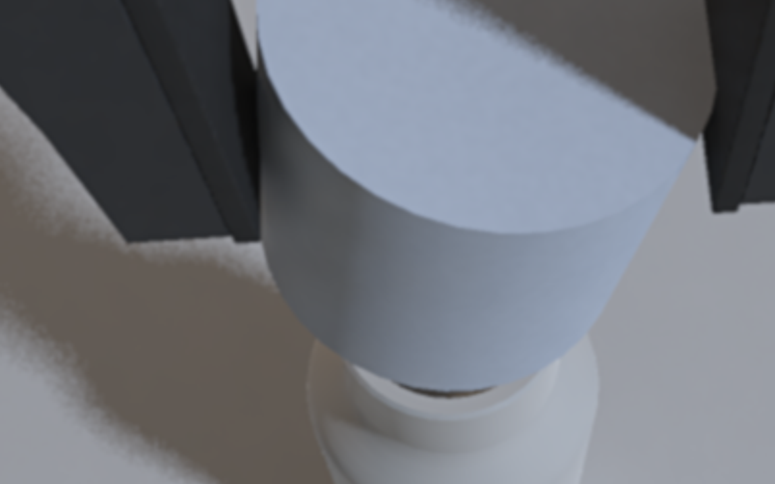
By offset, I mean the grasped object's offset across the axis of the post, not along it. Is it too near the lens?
Yes
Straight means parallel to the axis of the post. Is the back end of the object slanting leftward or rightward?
It slants rightward.
